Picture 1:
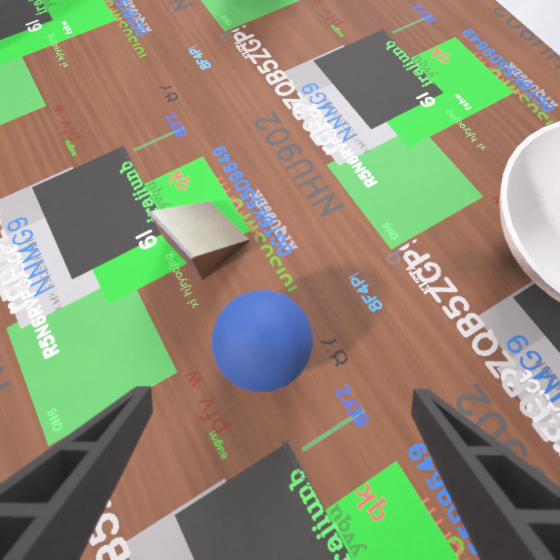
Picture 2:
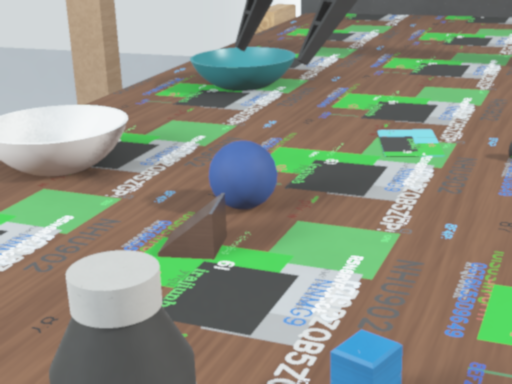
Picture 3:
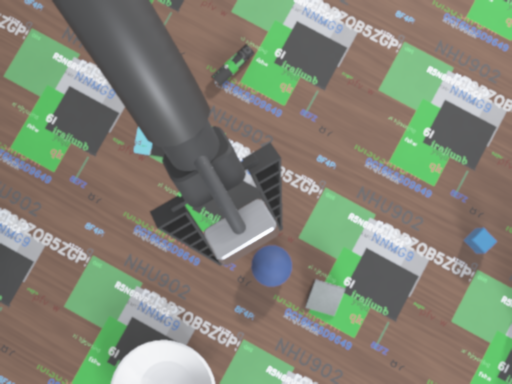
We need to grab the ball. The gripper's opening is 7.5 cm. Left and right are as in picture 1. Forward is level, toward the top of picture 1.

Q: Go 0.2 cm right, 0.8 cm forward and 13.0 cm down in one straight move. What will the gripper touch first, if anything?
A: The table
